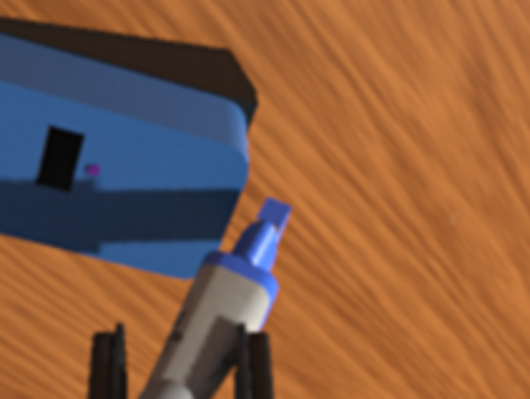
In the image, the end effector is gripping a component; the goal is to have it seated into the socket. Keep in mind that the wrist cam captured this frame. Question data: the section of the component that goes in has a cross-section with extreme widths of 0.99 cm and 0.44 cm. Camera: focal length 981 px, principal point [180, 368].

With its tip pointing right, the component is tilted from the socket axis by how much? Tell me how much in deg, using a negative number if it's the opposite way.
+21
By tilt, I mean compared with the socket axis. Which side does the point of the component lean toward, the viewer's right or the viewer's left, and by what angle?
The viewer's right, 21°
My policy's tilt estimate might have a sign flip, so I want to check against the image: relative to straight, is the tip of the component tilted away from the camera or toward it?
The tip is tilted toward the camera.
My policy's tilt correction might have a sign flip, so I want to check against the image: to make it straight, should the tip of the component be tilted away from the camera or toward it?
The tip should be tilted away from the camera.
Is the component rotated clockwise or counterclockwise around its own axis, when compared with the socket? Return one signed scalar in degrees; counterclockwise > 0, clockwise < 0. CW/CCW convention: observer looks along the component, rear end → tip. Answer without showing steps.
+2
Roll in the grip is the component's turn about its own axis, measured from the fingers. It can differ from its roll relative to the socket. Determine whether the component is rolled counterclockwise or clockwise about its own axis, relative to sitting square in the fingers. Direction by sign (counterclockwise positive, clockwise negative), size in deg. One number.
-14
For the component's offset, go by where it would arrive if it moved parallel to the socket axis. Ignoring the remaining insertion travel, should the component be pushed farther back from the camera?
No.
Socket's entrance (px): [59, 159]
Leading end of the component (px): [272, 222]
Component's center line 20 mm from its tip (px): [233, 291]
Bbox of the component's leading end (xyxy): [253, 196, 291, 247]
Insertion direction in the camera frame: [0.01, -0.68, 0.73]
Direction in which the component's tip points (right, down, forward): [0.37, -0.64, 0.67]
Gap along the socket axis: 2.5 mm
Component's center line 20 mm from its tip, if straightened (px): [279, 295]
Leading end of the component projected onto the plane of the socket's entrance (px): [271, 214]
